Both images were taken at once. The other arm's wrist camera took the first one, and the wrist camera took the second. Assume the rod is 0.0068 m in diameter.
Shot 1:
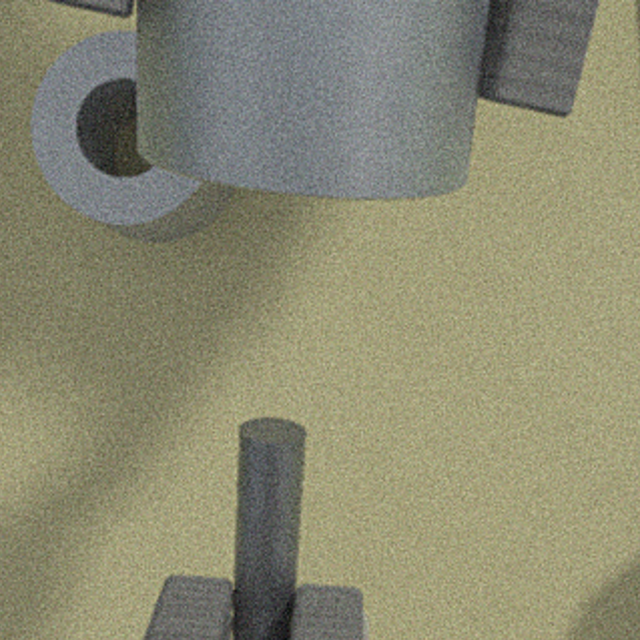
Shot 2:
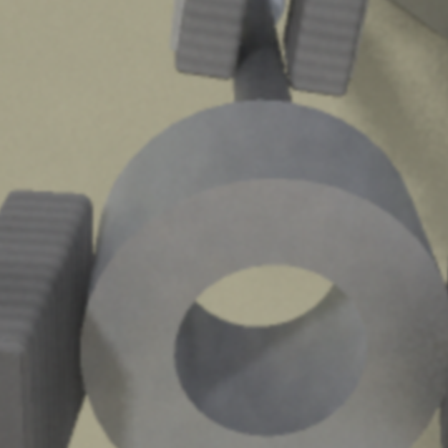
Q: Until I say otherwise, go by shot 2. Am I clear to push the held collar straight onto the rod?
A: Yes. It's lined up and straight, so push it straight on.
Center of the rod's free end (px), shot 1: (273, 430)
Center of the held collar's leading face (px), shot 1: (305, 164)
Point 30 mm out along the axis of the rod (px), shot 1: (289, 117)
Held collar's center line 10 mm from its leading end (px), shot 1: (312, 48)
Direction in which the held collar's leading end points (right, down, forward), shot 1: [-0.10, 0.88, 0.46]
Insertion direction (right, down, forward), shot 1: [-0.10, 0.88, 0.46]
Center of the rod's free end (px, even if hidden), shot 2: (268, 133)
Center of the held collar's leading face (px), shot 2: (260, 252)
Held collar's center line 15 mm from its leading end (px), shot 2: (268, 323)
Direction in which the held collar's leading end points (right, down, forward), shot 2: [-0.15, -0.36, 0.92]
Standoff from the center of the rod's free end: 26 mm
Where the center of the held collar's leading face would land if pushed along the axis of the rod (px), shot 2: (249, 159)
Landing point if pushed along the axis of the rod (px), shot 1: (290, 419)
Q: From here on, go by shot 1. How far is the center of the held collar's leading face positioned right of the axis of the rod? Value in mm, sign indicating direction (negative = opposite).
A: 2
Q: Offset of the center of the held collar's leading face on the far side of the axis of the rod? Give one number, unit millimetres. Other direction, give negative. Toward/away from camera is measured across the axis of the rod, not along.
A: 3
